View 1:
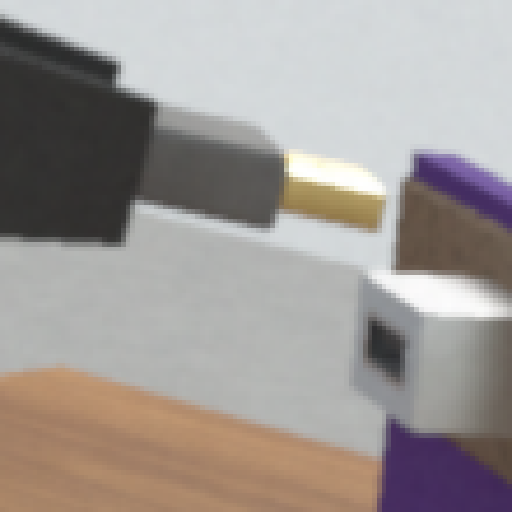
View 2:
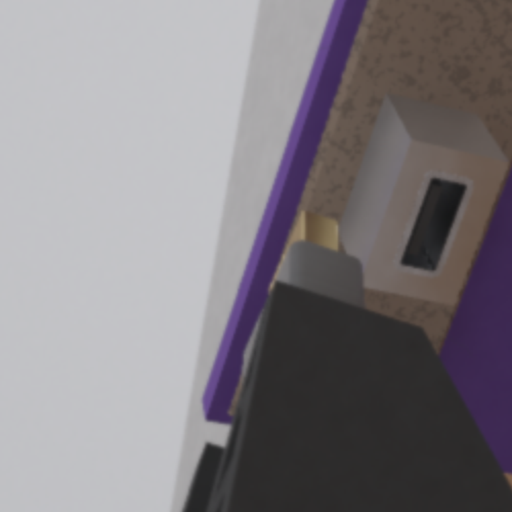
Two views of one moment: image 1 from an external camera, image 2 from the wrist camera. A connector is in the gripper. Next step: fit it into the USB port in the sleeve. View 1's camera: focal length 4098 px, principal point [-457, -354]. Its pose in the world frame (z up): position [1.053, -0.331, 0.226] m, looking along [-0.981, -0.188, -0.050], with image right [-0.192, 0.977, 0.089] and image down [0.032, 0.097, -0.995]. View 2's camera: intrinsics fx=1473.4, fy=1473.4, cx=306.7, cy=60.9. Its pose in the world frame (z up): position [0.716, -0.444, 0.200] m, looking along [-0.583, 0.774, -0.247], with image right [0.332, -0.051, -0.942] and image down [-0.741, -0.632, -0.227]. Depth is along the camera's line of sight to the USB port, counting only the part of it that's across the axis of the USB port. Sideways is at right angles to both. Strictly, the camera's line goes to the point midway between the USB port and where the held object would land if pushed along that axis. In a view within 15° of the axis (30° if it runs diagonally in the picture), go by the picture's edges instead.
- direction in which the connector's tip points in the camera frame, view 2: [0.00, -0.39, 0.92]
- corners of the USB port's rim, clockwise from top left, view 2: [431, 176], [467, 184], [435, 271], [399, 264]
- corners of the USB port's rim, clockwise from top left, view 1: [369, 315], [407, 340], [402, 384], [365, 358]
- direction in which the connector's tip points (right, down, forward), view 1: [0.97, 0.22, 0.07]
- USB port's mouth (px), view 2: [433, 224]
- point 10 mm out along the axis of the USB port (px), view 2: [453, 264]
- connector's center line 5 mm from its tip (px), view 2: [302, 277]
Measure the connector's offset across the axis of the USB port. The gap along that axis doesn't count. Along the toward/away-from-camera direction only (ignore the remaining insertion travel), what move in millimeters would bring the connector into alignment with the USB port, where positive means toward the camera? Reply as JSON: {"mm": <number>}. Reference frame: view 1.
{"mm": 4.3}
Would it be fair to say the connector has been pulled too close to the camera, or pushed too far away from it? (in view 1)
pushed
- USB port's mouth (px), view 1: [386, 349]
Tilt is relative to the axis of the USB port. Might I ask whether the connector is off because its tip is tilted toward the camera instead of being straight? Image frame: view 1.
Yes
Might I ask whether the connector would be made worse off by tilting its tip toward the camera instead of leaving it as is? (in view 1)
Yes
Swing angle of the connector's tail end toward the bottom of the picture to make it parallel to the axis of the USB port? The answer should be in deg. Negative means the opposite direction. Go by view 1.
9
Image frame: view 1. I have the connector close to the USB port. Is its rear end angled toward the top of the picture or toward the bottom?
Top
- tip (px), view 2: [302, 255]
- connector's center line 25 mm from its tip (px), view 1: [151, 152]
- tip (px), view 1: [370, 201]
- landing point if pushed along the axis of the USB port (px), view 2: [301, 252]
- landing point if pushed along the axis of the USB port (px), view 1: [377, 202]
